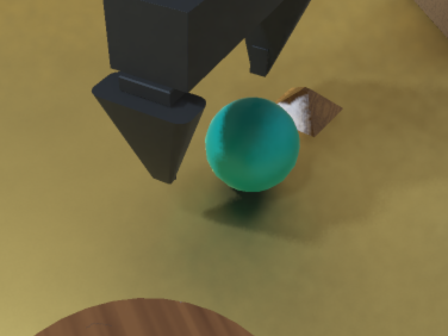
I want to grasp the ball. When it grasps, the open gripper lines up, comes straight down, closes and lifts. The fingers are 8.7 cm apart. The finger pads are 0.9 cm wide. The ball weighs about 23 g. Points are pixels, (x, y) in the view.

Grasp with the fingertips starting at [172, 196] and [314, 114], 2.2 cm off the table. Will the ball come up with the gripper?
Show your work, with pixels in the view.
Way in: clear.
The fingers overlap it by 2.0 cm from their tips.
Width at the pads: 4.1 cm
Once gripped, the pads press on it about 5° from head-on.
Weight: about 23 g
Center of mass: [252, 144], 0.4 cm horizontally from the middle of where it's gripped
The pads can hold that.
Answer: Yes.
